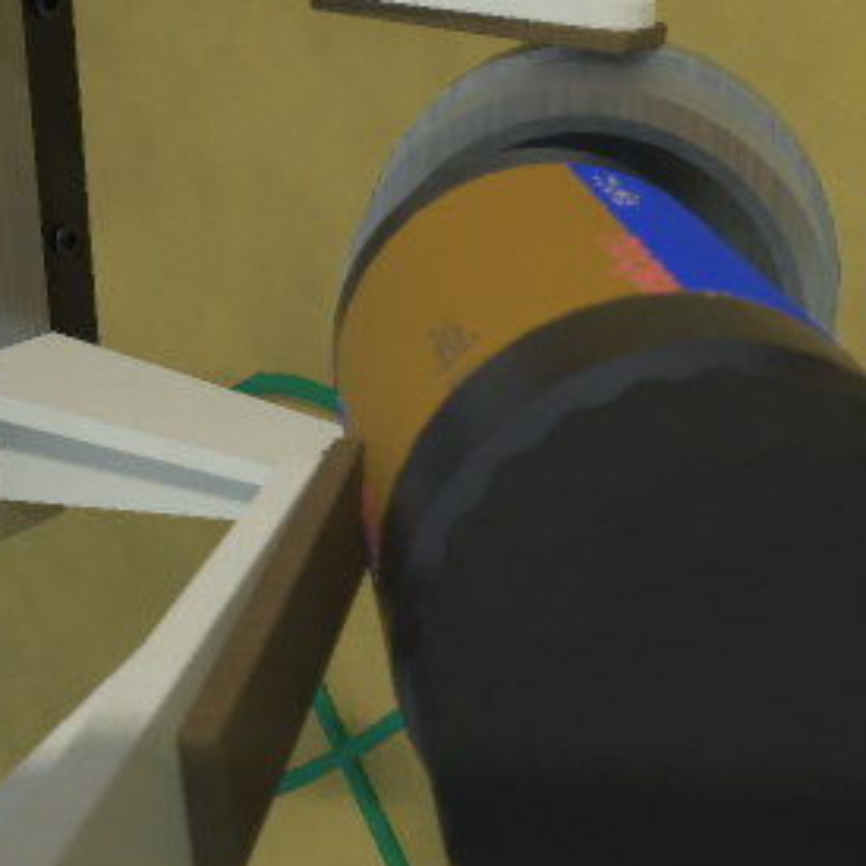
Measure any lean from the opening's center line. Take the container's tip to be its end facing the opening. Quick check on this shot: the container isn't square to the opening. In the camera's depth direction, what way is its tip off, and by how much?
Away from the camera, 5°
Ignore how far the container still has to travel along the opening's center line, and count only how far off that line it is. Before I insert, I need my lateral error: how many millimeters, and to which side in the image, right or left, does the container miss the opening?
4.7 mm, left
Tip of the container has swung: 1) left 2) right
1
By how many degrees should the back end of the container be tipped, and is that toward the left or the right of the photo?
16°, toward the left.
